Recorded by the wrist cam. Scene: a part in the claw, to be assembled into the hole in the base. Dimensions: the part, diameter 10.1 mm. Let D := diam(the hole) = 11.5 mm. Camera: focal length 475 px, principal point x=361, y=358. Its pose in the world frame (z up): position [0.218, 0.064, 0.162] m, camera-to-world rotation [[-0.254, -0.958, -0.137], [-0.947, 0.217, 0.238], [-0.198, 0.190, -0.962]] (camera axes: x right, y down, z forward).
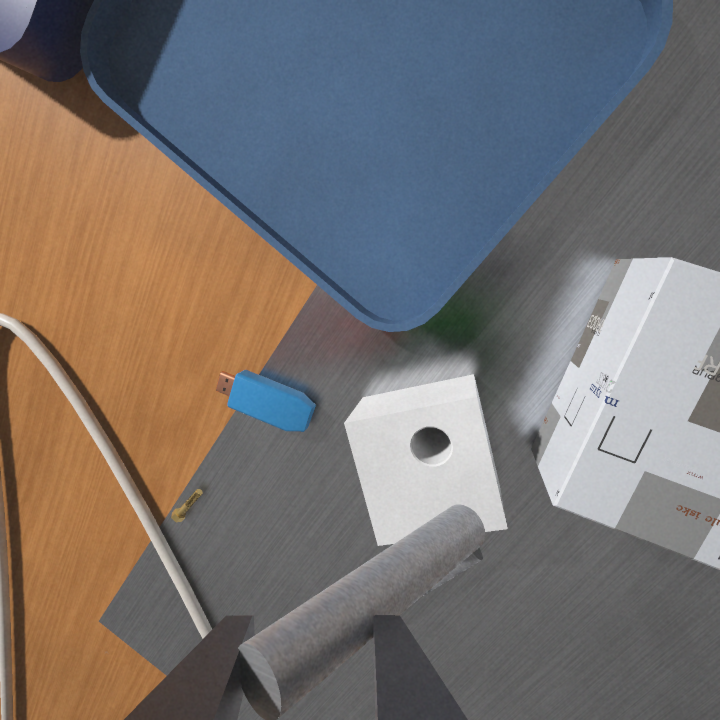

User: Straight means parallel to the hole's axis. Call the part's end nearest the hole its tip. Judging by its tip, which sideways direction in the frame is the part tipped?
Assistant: Right
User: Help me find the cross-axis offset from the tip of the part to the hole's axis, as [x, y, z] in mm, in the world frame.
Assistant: [6.6, 7.8, 0.0]
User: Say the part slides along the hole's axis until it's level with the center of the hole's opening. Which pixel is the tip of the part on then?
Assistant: x=462, y=463
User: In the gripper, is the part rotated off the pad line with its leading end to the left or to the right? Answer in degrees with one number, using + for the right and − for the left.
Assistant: 42
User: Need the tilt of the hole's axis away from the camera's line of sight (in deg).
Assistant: 22°
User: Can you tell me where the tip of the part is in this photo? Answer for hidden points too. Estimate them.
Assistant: x=464, y=527
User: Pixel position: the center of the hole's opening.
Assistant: x=431, y=446
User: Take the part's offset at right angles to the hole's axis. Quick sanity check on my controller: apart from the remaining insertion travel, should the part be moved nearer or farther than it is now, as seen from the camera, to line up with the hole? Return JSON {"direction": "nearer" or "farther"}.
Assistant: {"direction": "nearer"}
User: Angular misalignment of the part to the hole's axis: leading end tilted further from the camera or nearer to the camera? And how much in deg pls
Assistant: Further, 1°
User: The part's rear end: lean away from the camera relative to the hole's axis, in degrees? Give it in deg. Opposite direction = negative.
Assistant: -1
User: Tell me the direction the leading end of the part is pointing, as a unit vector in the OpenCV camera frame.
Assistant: [0.66, -0.12, 0.74]
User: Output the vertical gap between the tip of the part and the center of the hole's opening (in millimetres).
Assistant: 35.1 mm
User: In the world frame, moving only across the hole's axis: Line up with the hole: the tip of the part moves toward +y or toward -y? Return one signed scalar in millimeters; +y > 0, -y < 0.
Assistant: 7.8
